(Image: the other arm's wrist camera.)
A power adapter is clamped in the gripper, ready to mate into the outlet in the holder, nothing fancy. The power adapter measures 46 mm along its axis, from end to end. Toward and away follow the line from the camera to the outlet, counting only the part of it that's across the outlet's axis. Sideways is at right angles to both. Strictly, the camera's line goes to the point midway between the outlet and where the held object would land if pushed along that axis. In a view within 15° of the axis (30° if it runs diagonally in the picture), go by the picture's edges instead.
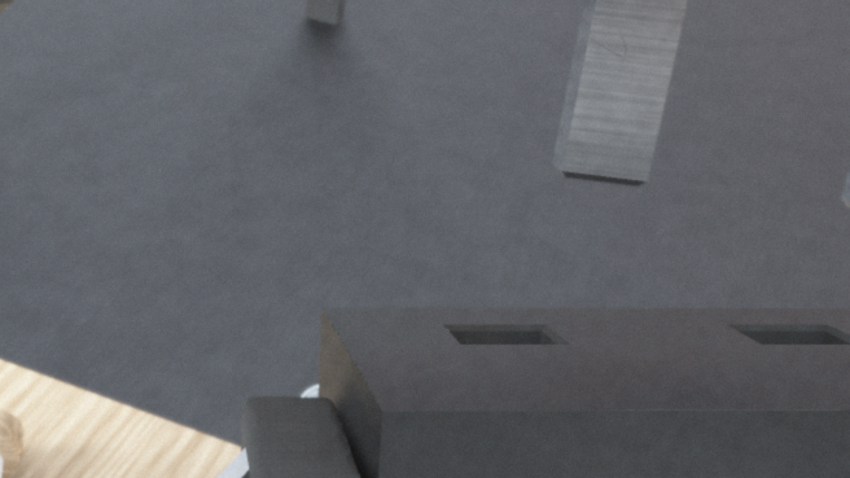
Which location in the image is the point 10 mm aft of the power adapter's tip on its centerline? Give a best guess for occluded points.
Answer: (777, 61)
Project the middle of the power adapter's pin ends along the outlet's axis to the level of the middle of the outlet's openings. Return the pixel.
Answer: (726, 320)
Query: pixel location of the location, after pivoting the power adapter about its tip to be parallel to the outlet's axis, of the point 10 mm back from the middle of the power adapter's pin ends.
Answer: (763, 60)
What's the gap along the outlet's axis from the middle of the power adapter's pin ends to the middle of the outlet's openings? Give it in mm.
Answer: 9.6 mm
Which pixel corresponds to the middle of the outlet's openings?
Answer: (650, 334)
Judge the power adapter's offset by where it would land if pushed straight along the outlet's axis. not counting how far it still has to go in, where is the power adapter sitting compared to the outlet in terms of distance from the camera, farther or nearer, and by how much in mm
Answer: farther, 6.9 mm
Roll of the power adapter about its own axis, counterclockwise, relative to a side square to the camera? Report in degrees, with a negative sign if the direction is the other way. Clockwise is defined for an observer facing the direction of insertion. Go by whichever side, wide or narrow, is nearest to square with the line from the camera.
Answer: 20
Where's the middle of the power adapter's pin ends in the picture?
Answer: (744, 197)
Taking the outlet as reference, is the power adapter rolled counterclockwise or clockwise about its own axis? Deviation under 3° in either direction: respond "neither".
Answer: clockwise
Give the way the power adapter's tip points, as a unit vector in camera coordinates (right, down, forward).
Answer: [-0.11, 0.95, 0.30]
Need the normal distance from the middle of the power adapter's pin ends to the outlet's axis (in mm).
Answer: 8.7
